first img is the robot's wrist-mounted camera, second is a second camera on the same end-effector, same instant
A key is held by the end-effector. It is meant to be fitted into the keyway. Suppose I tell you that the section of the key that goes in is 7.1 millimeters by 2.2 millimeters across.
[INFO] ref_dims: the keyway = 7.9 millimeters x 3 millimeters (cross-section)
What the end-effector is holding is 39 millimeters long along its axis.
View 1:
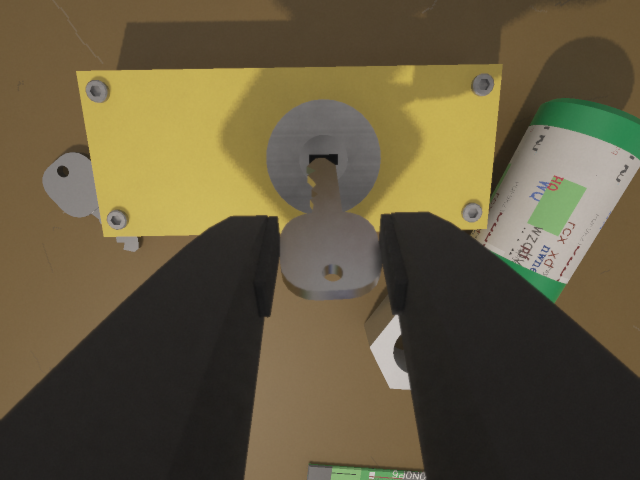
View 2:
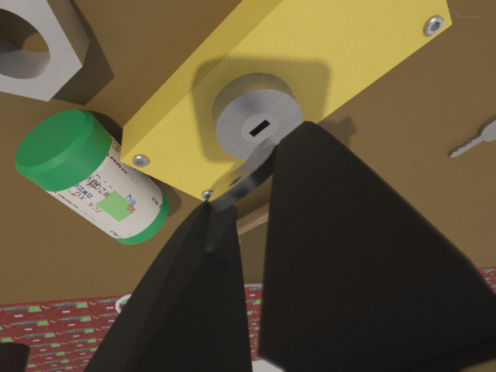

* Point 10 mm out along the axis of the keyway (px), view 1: (324, 162)
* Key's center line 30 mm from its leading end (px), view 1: (330, 256)
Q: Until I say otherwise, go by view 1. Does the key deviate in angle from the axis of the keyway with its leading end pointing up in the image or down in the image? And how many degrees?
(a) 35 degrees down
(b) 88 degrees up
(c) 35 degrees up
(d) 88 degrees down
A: c
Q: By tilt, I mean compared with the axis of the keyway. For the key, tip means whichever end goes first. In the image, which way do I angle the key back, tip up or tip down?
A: Tip down
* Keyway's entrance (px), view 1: (323, 159)
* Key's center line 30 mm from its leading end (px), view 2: (245, 177)
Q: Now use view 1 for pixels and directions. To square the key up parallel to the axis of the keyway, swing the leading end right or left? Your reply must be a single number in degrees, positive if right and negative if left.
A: 3
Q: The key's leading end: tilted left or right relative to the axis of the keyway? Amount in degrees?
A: Left, 3 degrees
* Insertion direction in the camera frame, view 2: [-0.19, -0.76, 0.63]
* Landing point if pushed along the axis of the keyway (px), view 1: (319, 159)
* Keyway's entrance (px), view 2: (259, 128)
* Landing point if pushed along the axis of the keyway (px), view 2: (261, 126)
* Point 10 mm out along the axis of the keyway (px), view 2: (266, 147)
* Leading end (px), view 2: (267, 141)
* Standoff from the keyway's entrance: 8 mm
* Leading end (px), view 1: (320, 161)
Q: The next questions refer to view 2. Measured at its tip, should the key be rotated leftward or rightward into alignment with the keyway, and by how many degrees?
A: Leftward, 16°
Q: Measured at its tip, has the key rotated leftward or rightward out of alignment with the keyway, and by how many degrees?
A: Rightward, 16°
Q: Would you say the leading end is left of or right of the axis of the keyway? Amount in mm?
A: Right, 1 mm
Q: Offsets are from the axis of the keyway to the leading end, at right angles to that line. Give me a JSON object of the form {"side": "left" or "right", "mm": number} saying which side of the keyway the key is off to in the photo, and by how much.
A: {"side": "right", "mm": 1}
